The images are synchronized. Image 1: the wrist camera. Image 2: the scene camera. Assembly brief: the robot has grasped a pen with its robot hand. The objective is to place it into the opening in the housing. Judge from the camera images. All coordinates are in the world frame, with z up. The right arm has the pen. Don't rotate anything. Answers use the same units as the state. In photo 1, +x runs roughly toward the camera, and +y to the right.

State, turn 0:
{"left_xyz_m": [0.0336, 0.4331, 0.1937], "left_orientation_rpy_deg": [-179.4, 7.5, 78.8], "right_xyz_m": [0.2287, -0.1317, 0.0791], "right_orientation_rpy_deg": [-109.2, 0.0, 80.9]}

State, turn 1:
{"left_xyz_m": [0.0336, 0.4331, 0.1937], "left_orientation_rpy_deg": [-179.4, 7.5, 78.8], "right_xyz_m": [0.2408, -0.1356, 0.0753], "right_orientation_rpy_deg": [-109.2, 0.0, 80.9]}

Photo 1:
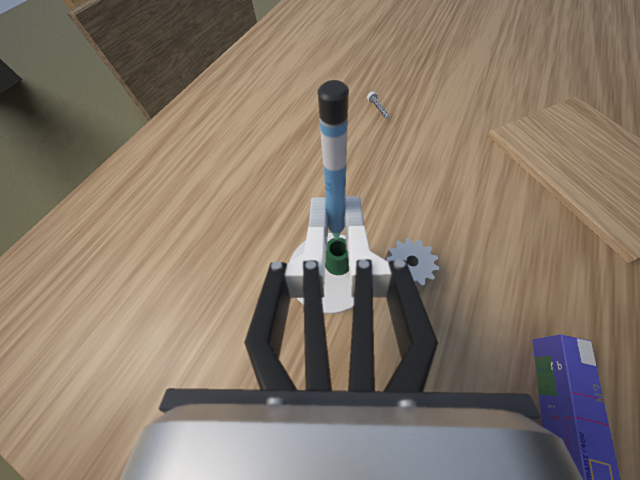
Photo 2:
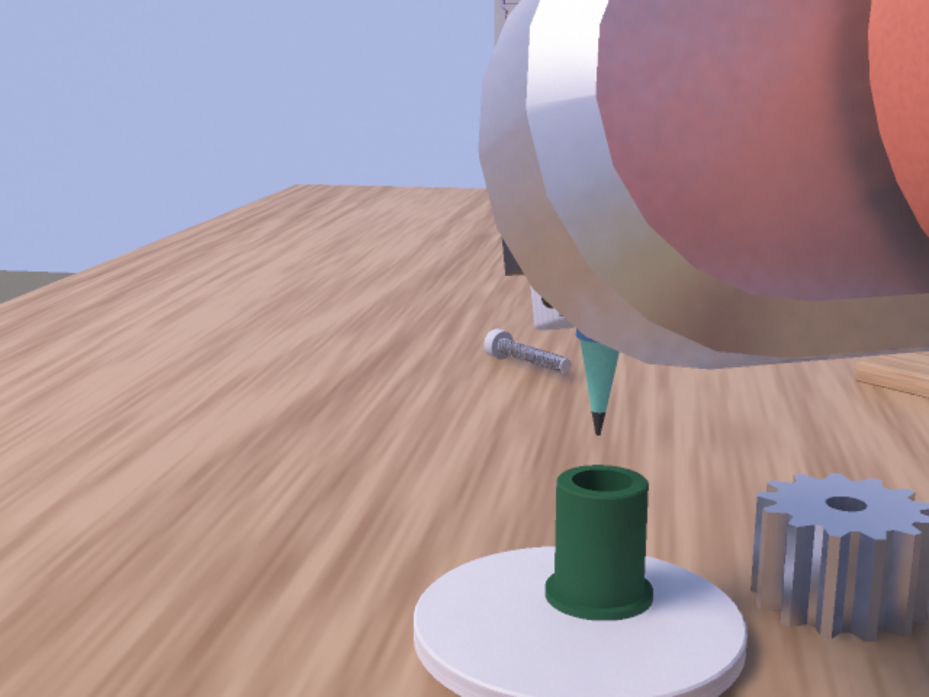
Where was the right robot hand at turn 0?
[0.2287, -0.1317, 0.0791]
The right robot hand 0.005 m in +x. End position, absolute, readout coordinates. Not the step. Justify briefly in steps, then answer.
Now at [0.2408, -0.1356, 0.0753]
Move by [0.0050, 0.0000, 0.0000]
x: 0.2408 + 0.0050 = 0.2458
y: -0.1356 + 0.0000 = -0.1356
z: 0.0753 + 0.0000 = 0.0753
Answer: [0.2458, -0.1356, 0.0753]
